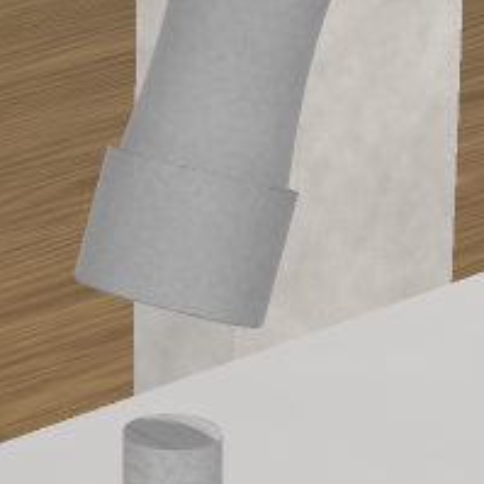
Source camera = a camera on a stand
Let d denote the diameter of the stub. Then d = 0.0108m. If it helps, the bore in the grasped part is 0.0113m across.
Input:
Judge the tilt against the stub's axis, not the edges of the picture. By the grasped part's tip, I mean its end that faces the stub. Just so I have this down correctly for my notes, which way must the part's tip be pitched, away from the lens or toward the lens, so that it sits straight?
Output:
Away
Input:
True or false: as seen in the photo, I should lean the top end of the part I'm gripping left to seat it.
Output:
True
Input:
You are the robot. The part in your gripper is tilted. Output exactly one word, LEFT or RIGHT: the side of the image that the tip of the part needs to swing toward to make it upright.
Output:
RIGHT
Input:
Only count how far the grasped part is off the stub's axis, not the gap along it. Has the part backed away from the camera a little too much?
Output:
Yes
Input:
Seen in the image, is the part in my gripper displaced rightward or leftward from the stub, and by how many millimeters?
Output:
Leftward, 0.7 mm
